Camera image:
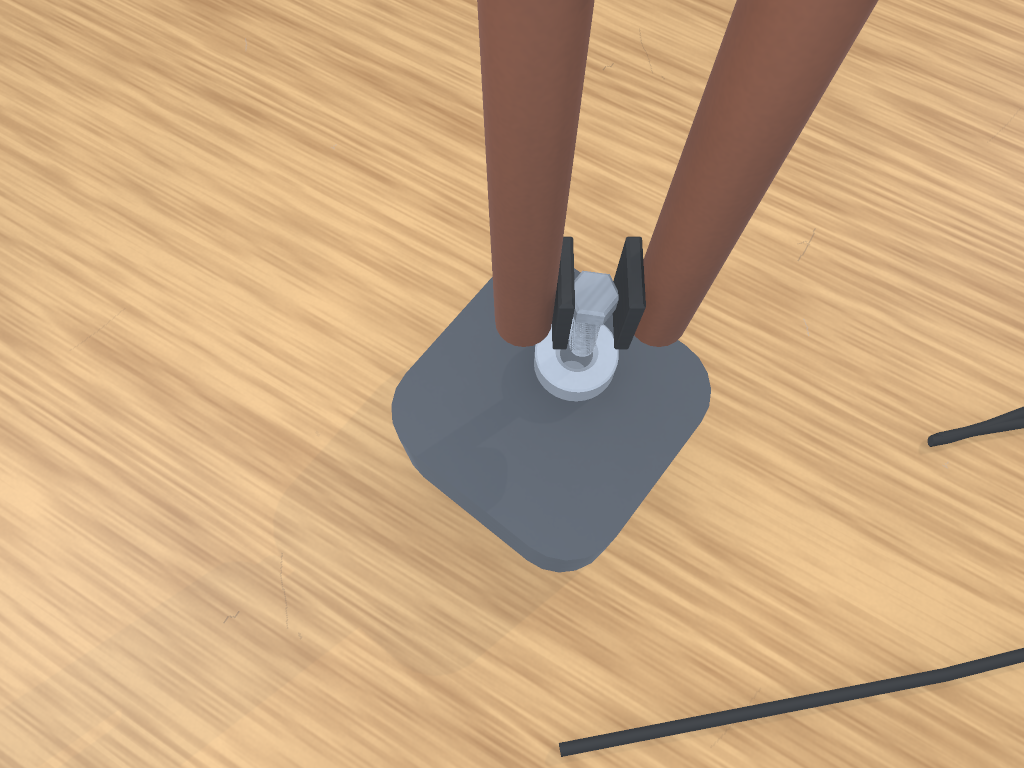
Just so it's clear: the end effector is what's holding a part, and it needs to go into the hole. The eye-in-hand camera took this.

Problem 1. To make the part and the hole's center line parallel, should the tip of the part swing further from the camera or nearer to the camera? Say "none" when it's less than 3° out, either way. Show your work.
Tip at (581,345)
20 mm back along its center line: (592,299)
If it were straight, that would be at (592,299)
The difference has a component of 0.2 px further from the camera
At about 5.44 px/mm, that's 0.2 / 5.44 = 0.0 mm
Its upper end leans asin(0.0 / 20) = 0° that way
Answer: none
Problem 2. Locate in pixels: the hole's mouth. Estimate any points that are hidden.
(576,351)
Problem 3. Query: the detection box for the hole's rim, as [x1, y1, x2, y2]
[560, 336, 593, 367]
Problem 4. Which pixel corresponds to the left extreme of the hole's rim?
(560,348)
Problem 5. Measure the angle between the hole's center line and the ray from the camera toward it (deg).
23°
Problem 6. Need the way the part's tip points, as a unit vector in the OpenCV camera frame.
[0.00, 0.34, 0.94]
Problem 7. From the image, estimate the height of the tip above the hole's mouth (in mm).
3.3 mm
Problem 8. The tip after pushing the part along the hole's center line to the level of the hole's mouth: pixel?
(580,352)
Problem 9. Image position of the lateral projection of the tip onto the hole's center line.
(578,345)
